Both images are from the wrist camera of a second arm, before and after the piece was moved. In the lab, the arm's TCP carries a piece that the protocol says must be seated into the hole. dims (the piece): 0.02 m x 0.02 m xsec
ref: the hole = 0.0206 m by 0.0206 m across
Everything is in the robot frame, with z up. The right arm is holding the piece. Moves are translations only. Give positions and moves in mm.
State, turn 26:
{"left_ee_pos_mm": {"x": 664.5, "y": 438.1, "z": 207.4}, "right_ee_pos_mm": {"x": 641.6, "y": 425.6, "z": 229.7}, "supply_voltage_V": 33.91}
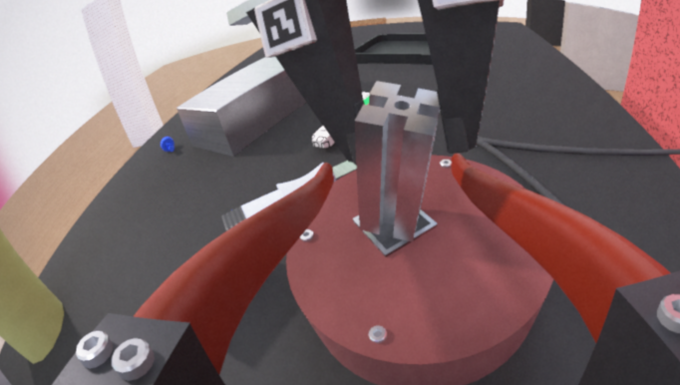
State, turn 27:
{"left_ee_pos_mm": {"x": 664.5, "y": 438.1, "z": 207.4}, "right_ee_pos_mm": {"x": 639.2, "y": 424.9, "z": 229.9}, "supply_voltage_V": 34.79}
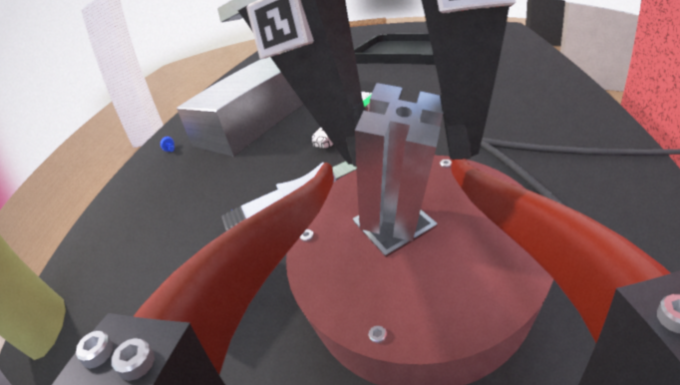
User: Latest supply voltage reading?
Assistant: 34.79 V
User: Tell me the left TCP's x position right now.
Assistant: 664.5 mm
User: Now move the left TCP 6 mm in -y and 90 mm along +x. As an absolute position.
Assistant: {"x": 754.5, "y": 432.1, "z": 207.4}
